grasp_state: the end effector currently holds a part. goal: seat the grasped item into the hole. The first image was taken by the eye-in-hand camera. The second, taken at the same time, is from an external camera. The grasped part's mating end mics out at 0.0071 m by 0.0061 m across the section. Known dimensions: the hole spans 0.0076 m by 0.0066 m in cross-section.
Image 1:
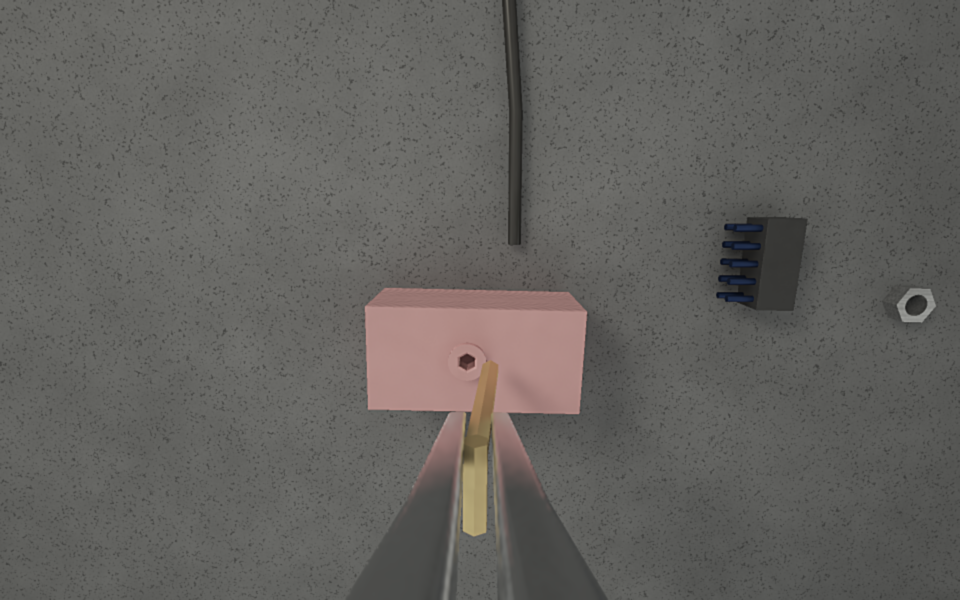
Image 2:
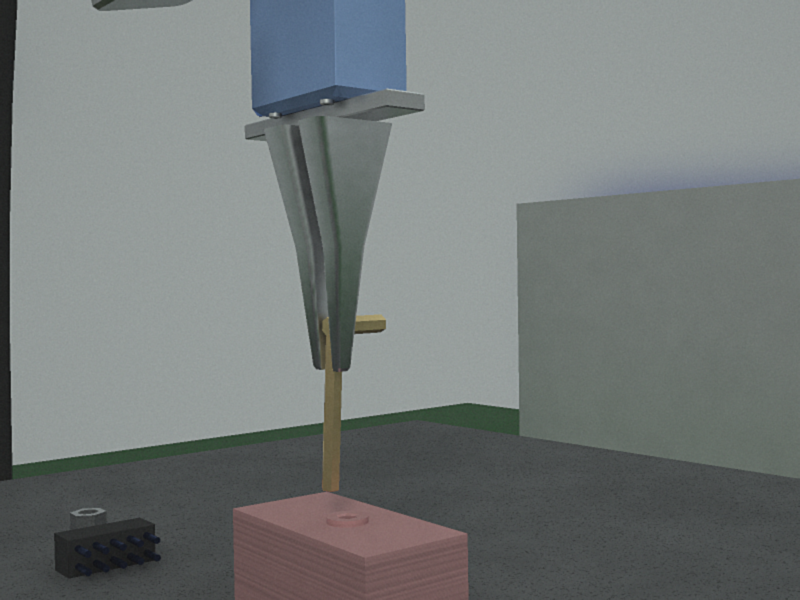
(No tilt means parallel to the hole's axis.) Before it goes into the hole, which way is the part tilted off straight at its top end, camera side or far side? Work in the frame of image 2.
Camera side
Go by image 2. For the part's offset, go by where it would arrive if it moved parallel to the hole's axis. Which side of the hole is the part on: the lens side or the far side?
the far side
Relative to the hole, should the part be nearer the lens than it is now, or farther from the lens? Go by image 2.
Nearer
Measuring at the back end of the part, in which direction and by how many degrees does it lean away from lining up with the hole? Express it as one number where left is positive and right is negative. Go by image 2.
-3°
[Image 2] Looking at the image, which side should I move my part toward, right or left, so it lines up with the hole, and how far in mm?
Right, 6.2 mm
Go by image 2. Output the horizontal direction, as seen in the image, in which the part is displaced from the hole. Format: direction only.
left
